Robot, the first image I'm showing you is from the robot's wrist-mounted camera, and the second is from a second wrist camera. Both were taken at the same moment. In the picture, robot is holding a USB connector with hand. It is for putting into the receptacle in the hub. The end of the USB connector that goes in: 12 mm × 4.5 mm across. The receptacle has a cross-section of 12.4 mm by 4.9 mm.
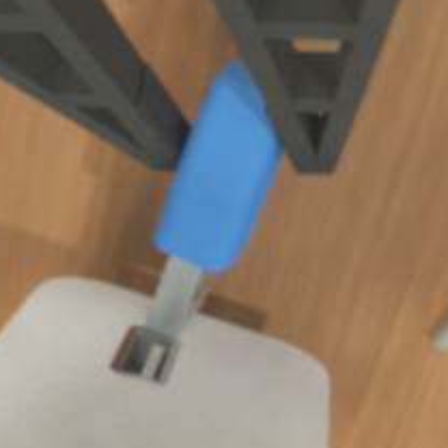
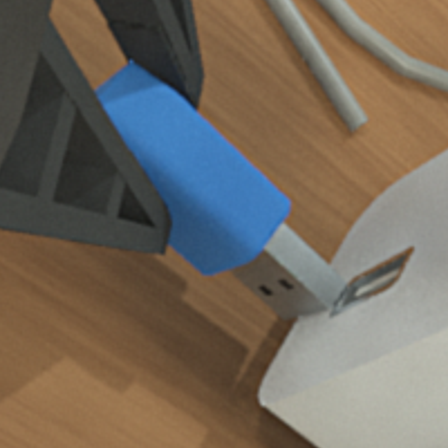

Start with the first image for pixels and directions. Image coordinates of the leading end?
(173, 316)
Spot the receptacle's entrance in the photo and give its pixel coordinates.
(147, 354)
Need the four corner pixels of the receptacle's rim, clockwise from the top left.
(137, 328), (174, 340), (158, 382), (117, 369)
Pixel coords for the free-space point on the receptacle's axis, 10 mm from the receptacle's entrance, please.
(172, 287)
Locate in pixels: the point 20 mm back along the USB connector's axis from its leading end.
(220, 192)
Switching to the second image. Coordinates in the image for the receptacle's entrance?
(371, 282)
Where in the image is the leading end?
(316, 302)
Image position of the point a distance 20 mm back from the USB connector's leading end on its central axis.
(201, 198)
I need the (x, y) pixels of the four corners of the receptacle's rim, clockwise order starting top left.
(350, 283), (409, 252), (393, 281), (334, 312)
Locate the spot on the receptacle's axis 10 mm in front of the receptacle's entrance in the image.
(310, 229)
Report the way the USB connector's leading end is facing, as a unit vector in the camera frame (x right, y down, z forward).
[0.64, 0.64, 0.42]
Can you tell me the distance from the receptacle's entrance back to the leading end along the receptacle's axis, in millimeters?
0.5
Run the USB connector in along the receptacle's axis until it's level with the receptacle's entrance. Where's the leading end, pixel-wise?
(319, 305)
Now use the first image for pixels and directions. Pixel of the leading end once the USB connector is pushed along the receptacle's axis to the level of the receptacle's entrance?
(172, 319)
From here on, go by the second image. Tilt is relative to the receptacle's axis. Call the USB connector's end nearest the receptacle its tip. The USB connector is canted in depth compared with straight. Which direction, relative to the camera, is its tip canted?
Away from the camera
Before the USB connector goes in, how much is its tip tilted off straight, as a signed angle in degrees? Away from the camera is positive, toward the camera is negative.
+3°
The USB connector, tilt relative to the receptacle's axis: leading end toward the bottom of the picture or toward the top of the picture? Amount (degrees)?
2° down
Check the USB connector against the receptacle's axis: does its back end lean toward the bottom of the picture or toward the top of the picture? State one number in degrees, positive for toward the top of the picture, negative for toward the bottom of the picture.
+2
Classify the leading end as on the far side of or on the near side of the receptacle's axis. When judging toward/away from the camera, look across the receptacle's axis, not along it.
Far side
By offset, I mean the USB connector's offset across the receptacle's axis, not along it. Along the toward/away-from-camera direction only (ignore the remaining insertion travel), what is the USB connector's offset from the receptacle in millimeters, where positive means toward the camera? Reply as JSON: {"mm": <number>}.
{"mm": -10.9}
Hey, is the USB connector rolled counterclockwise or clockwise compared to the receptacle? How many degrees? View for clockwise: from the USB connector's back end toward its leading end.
8° clockwise
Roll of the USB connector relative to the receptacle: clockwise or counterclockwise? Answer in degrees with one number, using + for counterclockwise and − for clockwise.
-8
